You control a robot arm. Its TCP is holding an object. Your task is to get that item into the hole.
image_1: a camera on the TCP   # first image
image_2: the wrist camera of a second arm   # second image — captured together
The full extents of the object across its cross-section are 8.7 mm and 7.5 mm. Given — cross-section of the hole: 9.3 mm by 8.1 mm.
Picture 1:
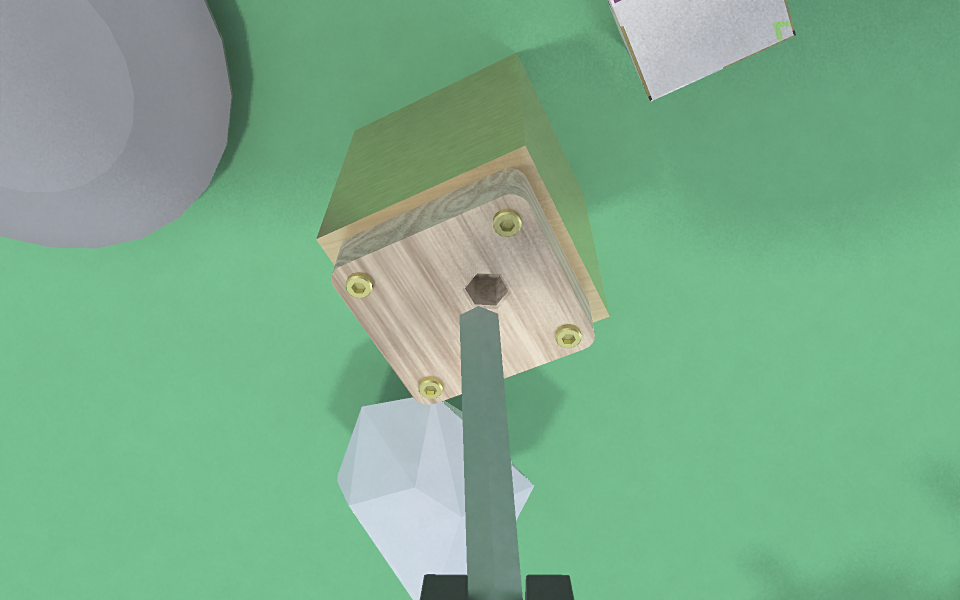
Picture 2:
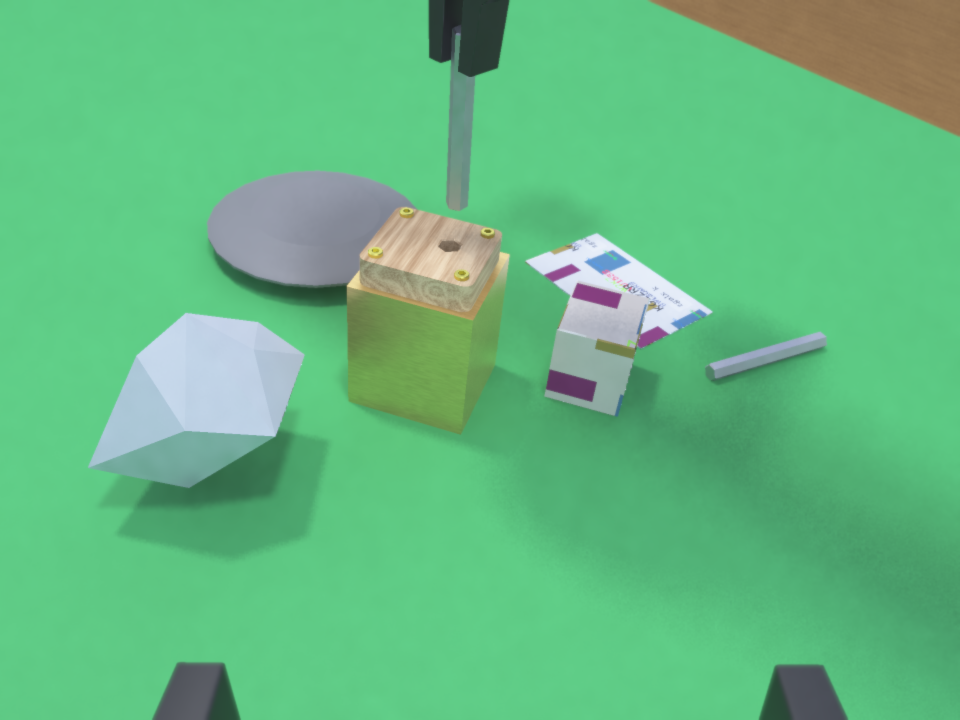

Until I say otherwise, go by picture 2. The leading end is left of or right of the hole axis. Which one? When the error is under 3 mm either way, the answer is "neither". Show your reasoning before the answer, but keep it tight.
Leading end at [456, 205], hole at [449, 245]
Gap along the axis ≈ 15.8 mm
Pushed straight in, it lands at [454, 240]
Its miss has a component of 3.8 px right
Scale that way ≈ 2.55 px/mm
Offset = 3.8 / 2.55 = 1.5 mm
Answer: neither
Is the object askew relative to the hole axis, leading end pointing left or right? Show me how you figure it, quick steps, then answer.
Leading end at [456, 205]
50 mm back along its center line: [462, 85]
If it were straight, that would be at [467, 79]
The difference has a component of 4.3 px left
At about 2.91 px/mm, that's 4.3 / 2.91 = 1.5 mm
Its tail end leans asin(1.5 / 50) = 2° that way, so its leading end points right
Answer: Right
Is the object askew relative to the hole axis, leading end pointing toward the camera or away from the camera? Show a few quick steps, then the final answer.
Leading end at [456, 205]
50 mm back along its center line: [462, 85]
If it were straight, that would be at [467, 79]
The difference has a component of 6.2 px toward the camera
At about 1.19 px/mm, that's 6.2 / 1.19 = 5.2 mm
Its tail end leans asin(5.2 / 50) = 6° that way, so its leading end points away from the camera
Answer: Away
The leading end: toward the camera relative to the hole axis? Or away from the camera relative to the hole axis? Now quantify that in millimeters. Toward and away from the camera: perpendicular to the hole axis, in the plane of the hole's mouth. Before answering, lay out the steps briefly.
Picture 2: leading end at [456, 205], hole at [449, 245]
Picture 1: leading end at [478, 320], hole at [486, 291]
Let g be the gap along the axis, d the offset away from picture 2's camera, and s the offset to the right in picture 2
s ≈ 1.5 mm
In picture 2 it looks 15.3 mm out along the axis: 0.84 g + 0.55 d = 15.3
In picture 1 it looks 5.8 mm out along the axis: 0.56 g - 0.6 d - 0.56 s = 5.8
Solving: g = 15.8 mm, d = 3.7 mm
Answer: Away, 3.7 mm
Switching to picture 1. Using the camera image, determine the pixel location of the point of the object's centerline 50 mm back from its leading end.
[491, 548]
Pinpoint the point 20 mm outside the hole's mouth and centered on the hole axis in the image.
[486, 349]
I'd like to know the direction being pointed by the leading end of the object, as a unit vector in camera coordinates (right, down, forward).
[-0.04, -0.65, 0.76]
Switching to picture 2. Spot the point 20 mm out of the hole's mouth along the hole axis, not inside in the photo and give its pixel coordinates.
[453, 200]
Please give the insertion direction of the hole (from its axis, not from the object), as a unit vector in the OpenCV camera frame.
[-0.09, 0.76, 0.65]
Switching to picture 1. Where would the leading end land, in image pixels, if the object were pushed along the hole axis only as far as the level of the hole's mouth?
[479, 276]
